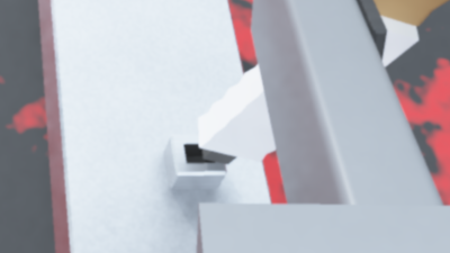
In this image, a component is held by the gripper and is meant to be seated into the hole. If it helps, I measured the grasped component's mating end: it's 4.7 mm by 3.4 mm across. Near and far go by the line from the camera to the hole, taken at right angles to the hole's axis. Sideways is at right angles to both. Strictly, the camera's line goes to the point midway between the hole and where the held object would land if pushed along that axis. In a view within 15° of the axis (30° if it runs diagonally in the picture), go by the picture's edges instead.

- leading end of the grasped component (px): [214, 152]
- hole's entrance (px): [199, 153]
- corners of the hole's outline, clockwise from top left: [183, 143], [211, 143], [215, 163], [186, 163]
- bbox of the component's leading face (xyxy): [201, 140, 227, 165]
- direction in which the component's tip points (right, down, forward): [-0.40, 0.55, 0.74]
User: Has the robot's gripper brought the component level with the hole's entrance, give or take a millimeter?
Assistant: yes
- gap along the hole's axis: 0.7 mm
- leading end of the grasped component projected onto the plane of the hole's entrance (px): [213, 154]
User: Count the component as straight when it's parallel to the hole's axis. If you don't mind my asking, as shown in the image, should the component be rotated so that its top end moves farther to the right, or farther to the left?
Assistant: Its top end should move 12.4° farther to the left.
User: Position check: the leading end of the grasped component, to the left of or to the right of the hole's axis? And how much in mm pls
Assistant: right, 2.2 mm
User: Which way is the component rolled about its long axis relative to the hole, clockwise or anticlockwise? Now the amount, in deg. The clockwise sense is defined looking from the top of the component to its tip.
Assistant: clockwise, 7.6°
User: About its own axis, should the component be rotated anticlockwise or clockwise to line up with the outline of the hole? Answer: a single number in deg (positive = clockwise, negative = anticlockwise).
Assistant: -7.6
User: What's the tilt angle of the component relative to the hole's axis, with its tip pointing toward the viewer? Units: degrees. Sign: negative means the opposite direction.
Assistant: +7.1
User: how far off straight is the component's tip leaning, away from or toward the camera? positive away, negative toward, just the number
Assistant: -7.1°
